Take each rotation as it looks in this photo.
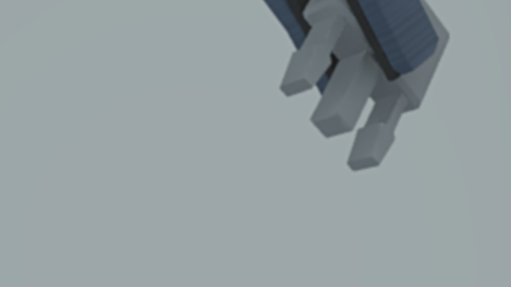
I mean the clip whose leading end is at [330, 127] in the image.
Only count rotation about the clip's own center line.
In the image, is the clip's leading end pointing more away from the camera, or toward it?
toward
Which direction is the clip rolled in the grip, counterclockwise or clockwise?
clockwise
